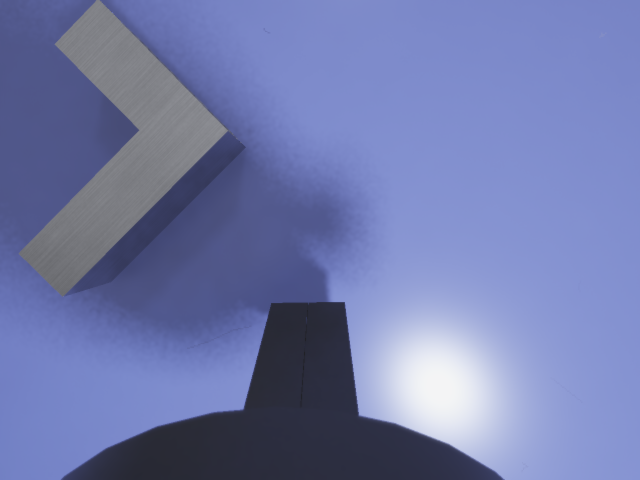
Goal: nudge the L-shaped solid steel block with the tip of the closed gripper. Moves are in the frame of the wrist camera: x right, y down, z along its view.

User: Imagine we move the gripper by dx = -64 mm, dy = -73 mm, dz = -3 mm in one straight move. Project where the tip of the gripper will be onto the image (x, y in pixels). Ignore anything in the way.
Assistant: [116, 103]

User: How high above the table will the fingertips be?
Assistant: 14 mm

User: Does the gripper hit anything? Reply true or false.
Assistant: true
